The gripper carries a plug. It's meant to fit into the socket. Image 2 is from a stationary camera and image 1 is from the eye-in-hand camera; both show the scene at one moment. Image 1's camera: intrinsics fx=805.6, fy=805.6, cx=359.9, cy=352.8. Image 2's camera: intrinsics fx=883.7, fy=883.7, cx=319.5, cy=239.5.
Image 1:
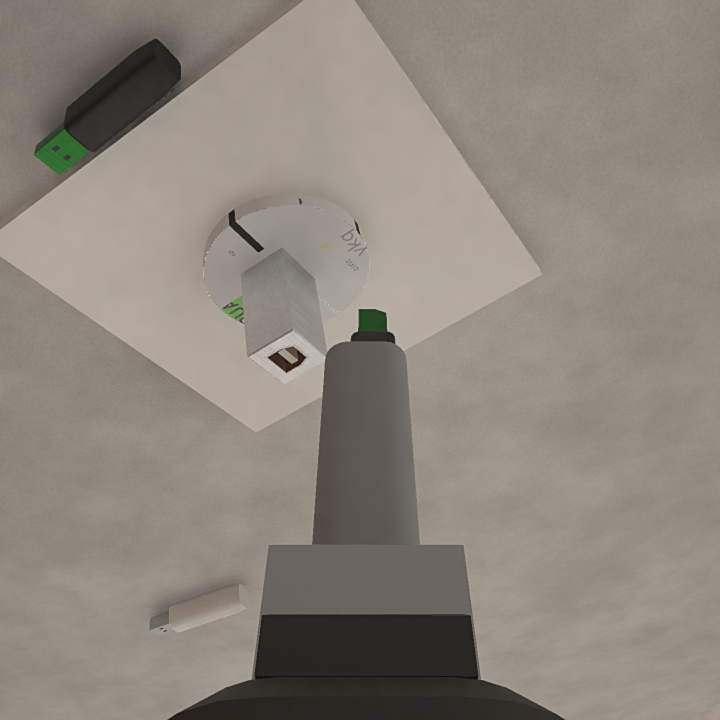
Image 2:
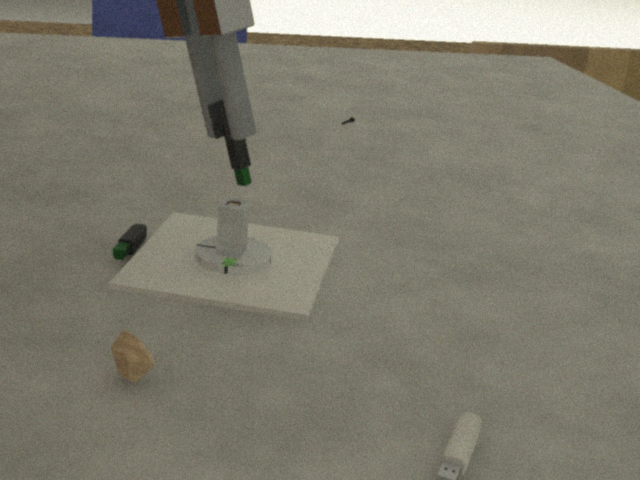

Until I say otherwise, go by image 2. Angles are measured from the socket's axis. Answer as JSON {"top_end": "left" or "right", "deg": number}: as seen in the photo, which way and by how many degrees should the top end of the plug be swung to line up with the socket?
{"top_end": "right", "deg": 15}
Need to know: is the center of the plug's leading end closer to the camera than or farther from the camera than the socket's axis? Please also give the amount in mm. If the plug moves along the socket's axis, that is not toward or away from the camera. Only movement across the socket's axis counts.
farther, 26.3 mm
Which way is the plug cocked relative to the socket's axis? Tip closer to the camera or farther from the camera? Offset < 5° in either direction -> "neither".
neither
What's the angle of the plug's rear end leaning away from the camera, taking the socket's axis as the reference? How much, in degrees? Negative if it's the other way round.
3
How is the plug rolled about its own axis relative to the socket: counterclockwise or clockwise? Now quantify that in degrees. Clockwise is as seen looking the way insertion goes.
clockwise, 34°
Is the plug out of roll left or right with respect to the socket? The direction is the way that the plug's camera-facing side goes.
left
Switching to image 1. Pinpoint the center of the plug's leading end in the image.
(372,321)
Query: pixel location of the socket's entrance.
(288,358)
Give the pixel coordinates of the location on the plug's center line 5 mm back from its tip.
(372,331)
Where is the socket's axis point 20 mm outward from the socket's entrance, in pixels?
(295,415)
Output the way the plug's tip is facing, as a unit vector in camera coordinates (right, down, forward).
[0.00, -0.57, 0.82]
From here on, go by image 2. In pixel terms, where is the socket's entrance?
(234,203)
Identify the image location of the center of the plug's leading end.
(245,184)
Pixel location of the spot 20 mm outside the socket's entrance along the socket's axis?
(235,173)
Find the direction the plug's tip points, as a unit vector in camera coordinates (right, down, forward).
[0.18, 0.92, 0.35]
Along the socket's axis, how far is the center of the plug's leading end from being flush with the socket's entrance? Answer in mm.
3.7 mm
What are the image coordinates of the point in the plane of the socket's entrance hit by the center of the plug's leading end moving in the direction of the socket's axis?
(244,189)
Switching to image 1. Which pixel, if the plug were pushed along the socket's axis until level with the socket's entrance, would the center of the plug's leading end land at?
(370,311)
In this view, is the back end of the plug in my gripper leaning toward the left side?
Yes
